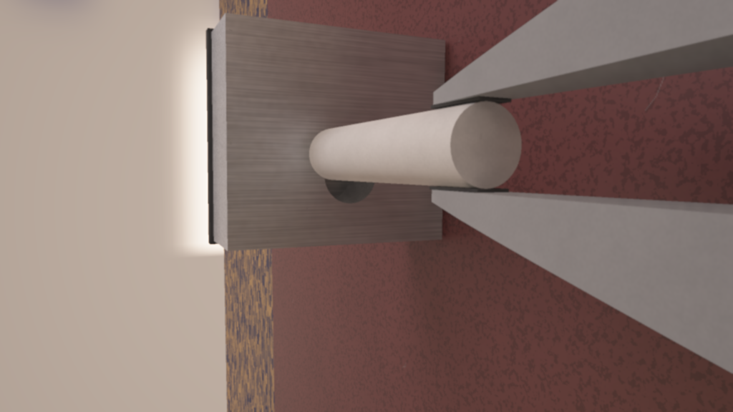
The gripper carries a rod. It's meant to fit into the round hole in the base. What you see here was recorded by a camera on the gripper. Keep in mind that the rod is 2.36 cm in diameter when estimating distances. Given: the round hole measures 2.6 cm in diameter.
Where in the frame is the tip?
[333, 154]

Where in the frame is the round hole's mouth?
[350, 175]

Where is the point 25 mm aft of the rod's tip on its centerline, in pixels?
[355, 153]

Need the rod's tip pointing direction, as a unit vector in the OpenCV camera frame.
[-0.42, -0.06, 0.91]

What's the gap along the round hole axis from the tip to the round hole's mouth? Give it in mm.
0.2 mm

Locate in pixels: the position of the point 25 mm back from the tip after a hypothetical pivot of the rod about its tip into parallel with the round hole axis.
[355, 153]

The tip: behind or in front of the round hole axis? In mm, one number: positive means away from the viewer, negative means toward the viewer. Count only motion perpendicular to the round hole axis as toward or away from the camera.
-8.5
